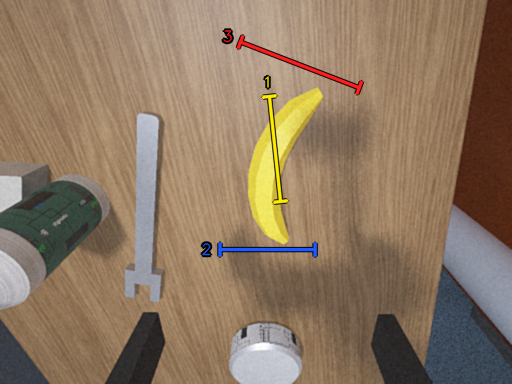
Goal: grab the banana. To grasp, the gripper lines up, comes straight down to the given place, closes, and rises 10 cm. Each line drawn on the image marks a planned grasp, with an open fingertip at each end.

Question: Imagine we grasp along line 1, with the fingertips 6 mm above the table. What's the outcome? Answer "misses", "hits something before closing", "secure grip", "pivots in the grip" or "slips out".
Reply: hits something before closing
